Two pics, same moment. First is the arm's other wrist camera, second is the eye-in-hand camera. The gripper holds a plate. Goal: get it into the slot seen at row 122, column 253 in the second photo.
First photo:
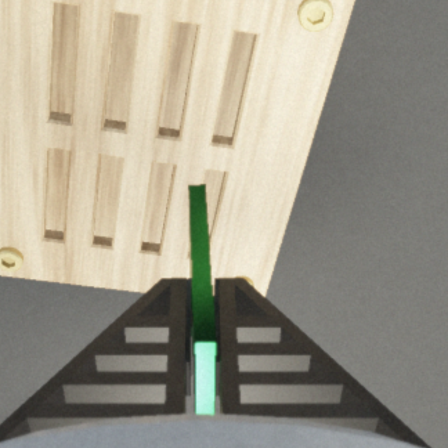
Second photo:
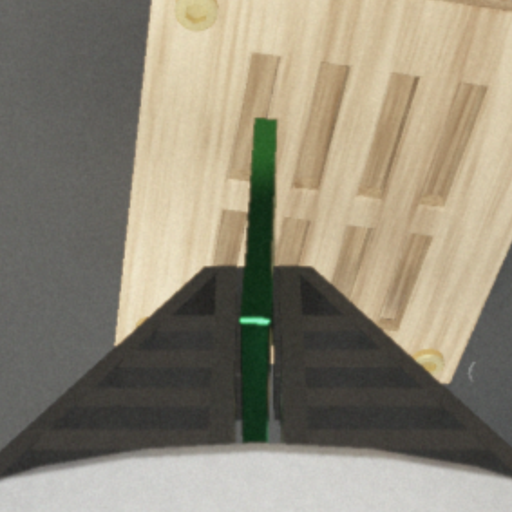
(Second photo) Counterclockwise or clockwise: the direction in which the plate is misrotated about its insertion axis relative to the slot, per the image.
counterclockwise

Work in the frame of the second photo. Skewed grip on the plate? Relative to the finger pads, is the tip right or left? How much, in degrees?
2° right

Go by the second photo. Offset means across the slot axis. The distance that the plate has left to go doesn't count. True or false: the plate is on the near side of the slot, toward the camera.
False

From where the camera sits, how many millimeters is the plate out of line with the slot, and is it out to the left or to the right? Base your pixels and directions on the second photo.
1.6 mm, to the right

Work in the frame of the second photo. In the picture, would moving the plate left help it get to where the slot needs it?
Yes

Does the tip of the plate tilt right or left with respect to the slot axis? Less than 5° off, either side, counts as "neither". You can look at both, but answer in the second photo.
neither

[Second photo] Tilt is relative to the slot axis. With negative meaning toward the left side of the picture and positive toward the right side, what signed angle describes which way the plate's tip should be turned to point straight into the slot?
-2°
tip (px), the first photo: (197, 229)
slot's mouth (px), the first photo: (206, 217)
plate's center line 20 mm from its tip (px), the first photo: (201, 311)
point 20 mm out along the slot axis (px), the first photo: (206, 291)
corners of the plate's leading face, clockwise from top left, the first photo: (188, 183), (205, 183), (205, 271), (189, 272)
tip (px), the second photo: (265, 180)
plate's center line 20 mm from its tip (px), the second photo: (260, 285)
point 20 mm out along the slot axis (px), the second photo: (252, 218)
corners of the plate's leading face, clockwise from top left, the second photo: (254, 116), (277, 117), (275, 238), (254, 237)
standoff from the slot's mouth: 0.81 cm
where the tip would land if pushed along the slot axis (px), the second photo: (265, 144)
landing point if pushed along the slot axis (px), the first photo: (197, 202)
